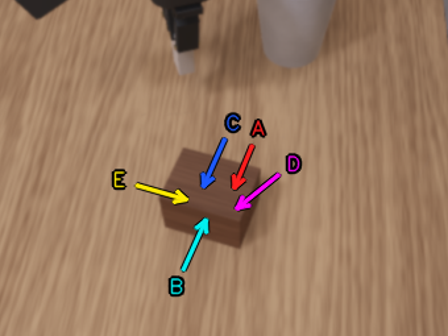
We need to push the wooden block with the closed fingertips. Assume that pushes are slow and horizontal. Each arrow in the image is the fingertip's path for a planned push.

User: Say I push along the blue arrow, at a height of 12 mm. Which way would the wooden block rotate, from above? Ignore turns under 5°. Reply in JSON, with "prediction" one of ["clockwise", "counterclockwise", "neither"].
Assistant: {"prediction": "counterclockwise"}
